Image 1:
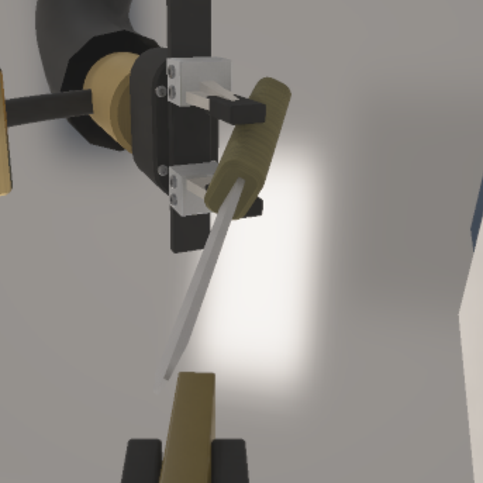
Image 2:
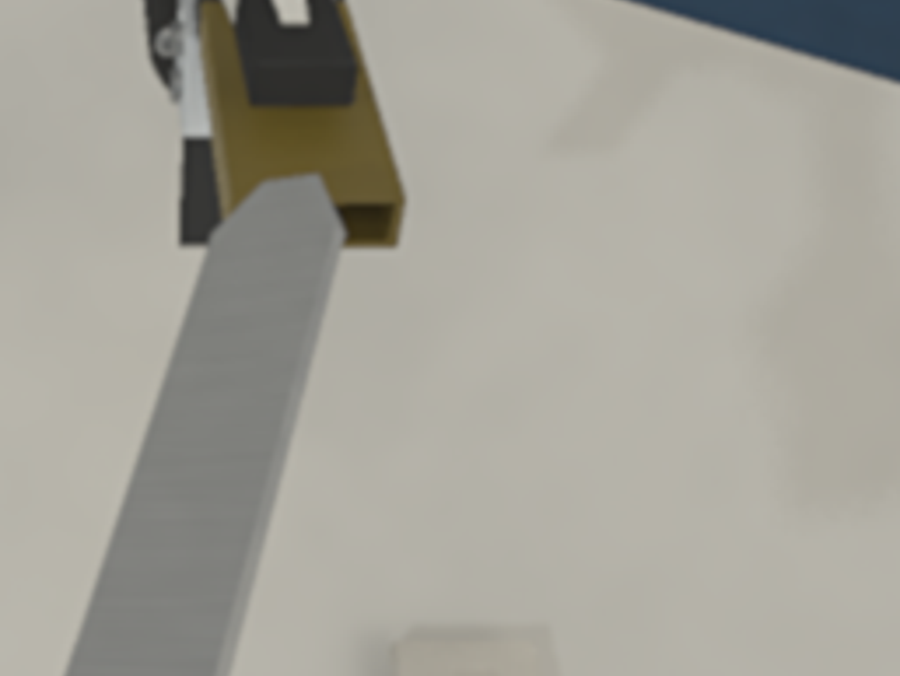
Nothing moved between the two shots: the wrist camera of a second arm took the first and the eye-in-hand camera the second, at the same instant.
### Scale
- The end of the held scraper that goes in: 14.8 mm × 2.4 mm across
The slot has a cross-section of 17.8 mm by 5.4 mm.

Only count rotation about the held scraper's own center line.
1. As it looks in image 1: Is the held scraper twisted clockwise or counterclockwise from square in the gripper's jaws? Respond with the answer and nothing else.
clockwise
